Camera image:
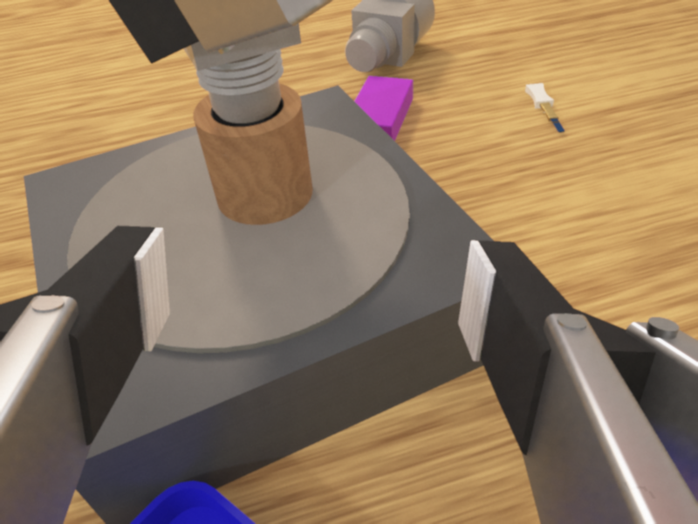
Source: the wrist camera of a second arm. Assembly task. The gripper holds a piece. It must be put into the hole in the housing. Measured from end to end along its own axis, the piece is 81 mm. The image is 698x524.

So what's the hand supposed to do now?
It's lined up and straight, so guide it straight in.
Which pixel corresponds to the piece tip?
[247, 106]
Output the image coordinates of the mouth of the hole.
[247, 107]
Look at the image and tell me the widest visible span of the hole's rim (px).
71 px
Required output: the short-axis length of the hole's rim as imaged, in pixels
35 px
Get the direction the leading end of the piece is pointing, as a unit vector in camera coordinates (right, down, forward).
[0.06, 0.71, 0.70]
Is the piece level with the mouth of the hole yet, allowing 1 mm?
Yes
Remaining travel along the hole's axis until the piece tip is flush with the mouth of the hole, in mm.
0.2 mm
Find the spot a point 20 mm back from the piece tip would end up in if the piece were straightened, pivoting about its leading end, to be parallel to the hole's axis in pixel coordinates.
[237, 56]
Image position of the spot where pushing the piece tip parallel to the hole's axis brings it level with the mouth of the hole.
[248, 107]
